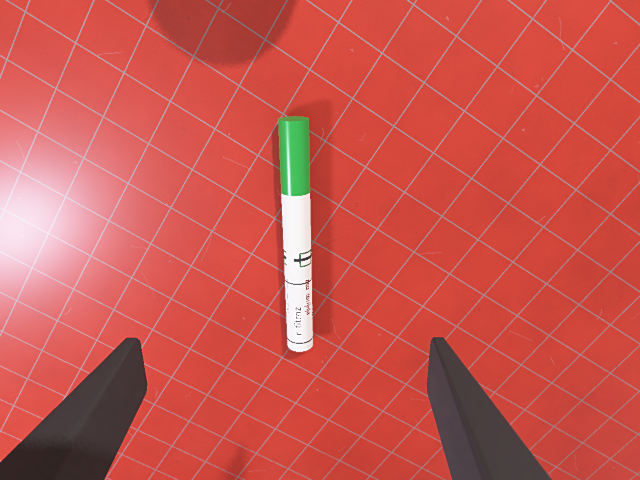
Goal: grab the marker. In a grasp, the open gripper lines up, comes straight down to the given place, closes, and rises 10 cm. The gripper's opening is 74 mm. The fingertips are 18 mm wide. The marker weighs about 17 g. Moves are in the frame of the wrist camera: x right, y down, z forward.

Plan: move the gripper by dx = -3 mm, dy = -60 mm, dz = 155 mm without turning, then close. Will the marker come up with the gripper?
Yes.

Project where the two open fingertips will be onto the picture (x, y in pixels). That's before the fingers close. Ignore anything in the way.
[233, 191] and [365, 190]

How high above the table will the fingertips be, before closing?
4 mm
